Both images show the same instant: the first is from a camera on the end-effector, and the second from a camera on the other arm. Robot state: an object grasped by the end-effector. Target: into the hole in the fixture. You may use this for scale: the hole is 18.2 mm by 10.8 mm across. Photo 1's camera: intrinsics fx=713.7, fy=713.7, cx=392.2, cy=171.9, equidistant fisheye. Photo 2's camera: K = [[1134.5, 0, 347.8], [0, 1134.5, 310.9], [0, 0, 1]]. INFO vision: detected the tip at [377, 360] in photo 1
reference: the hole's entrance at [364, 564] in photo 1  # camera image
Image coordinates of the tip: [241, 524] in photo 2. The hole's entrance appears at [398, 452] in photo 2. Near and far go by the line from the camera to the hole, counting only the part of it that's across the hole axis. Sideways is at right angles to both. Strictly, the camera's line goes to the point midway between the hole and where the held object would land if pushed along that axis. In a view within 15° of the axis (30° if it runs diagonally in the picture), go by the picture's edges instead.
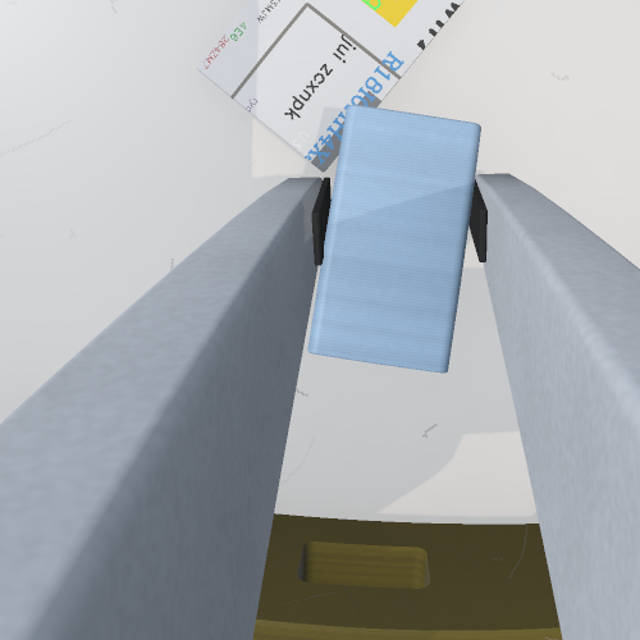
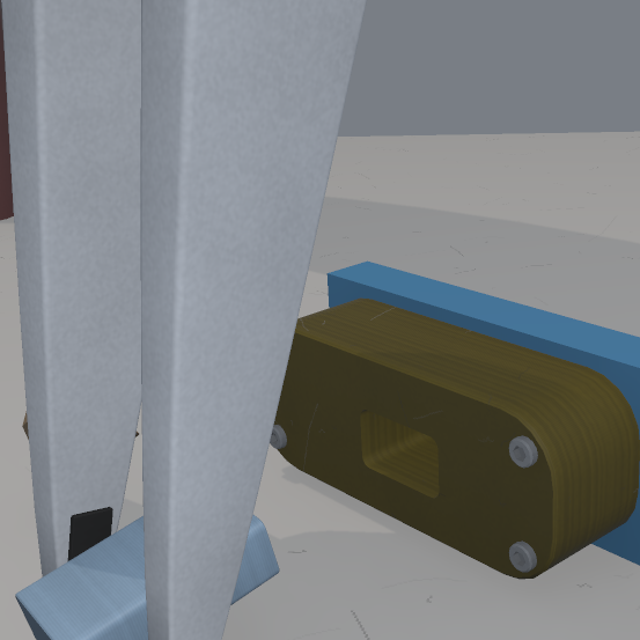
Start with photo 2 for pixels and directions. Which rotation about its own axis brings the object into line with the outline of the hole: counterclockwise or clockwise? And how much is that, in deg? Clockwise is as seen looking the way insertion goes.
counterclockwise, 0.6 degrees

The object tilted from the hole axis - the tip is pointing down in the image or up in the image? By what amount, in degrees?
up, 8.2 degrees

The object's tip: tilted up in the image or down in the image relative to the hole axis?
up

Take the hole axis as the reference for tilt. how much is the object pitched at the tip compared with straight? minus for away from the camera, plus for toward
+12.1°
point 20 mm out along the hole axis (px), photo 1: [371, 442]
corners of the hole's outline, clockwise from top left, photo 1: [303, 540], [426, 547], [430, 588], [296, 581]
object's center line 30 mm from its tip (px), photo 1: [411, 132]
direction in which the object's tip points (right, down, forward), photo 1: [-0.15, 0.97, -0.18]
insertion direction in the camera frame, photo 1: [-0.06, 1.00, 0.06]
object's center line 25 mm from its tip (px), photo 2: [91, 621]
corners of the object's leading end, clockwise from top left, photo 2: [202, 475], [264, 521], [282, 575], [220, 526]
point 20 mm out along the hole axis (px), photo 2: [303, 496]
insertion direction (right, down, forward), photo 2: [0.75, -0.25, 0.61]
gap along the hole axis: 32 mm
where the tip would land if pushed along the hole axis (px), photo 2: [397, 452]
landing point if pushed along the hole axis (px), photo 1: [365, 564]

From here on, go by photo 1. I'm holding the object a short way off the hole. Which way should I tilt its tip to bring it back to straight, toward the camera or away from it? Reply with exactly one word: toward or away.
away

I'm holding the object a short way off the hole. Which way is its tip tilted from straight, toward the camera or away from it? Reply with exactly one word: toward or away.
toward
